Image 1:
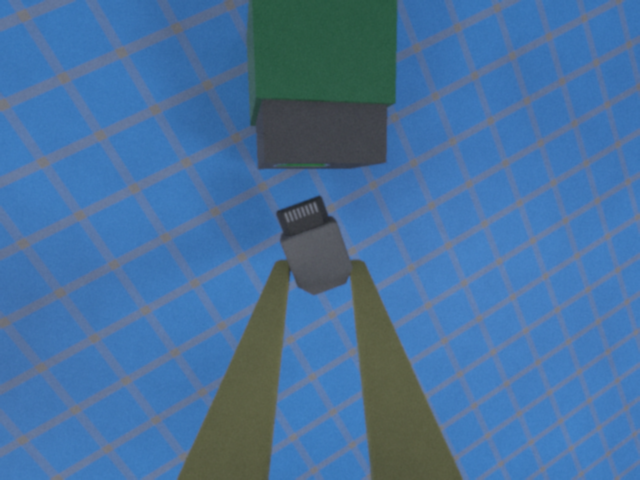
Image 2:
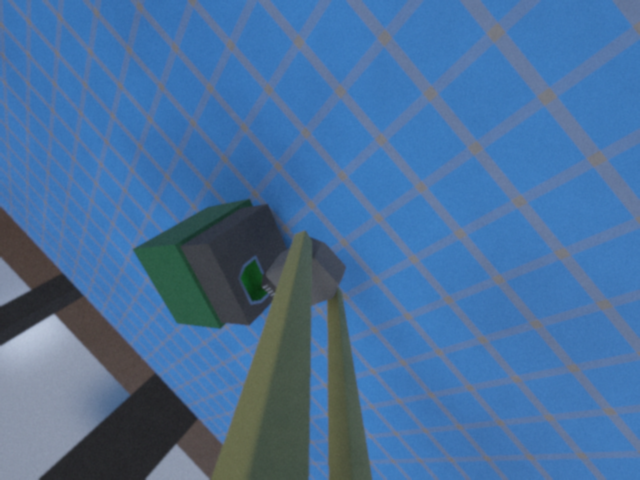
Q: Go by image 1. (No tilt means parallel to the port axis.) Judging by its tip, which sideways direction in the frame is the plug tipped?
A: Left

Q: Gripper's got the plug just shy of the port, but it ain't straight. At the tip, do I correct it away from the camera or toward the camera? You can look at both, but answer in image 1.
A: Away

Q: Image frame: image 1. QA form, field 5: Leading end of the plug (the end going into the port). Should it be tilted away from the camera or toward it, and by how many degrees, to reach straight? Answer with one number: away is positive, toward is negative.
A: 5°

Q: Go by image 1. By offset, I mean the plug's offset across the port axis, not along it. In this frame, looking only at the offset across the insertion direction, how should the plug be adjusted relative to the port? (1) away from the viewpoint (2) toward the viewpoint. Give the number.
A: 1

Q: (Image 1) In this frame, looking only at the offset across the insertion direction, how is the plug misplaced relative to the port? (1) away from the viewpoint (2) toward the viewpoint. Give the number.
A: 2

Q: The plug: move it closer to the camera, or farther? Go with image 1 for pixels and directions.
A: Farther

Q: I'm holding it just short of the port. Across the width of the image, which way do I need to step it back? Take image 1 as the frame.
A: To the right.

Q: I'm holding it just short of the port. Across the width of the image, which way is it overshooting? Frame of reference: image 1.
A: To the left.

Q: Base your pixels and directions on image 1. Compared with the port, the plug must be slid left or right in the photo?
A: Right
